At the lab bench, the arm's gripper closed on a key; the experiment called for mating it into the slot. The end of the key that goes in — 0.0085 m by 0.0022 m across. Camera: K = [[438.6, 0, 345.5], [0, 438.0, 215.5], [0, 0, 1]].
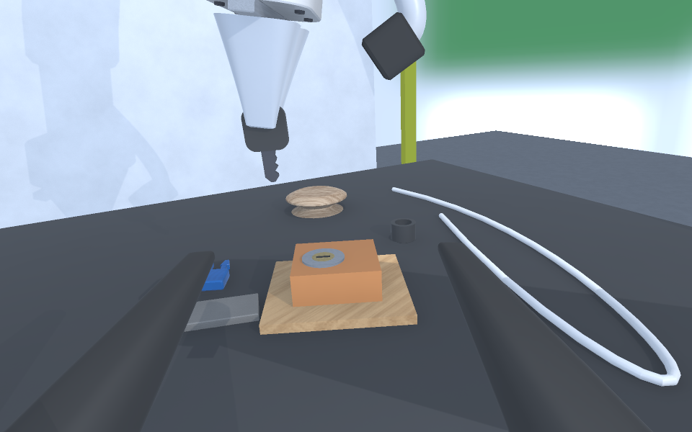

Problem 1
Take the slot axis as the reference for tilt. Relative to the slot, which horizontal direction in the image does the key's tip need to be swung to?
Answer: Left

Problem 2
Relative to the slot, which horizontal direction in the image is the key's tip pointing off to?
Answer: Right

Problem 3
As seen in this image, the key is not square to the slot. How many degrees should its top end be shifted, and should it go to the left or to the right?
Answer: 2.7 degrees, to the right

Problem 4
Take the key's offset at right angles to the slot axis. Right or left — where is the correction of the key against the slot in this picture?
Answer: Right

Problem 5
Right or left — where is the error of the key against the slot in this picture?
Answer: Left

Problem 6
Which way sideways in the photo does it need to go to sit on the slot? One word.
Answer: right

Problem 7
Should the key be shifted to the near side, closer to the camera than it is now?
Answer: No

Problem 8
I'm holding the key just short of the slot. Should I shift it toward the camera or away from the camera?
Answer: I should shift it away from the camera.

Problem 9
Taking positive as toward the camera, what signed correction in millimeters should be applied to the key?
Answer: -10.1 mm
